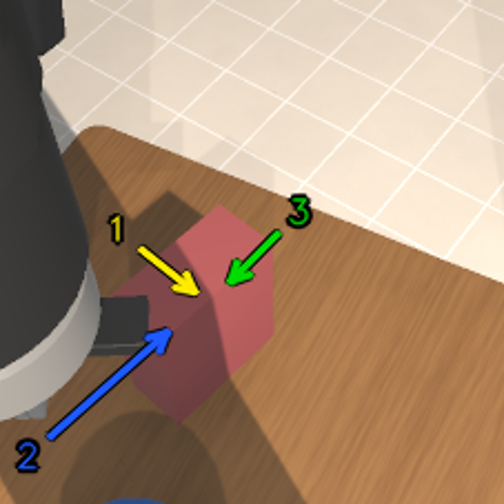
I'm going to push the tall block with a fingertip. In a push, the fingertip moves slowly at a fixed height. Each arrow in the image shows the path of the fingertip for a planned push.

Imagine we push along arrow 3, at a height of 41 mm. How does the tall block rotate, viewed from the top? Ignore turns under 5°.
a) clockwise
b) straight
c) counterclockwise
b
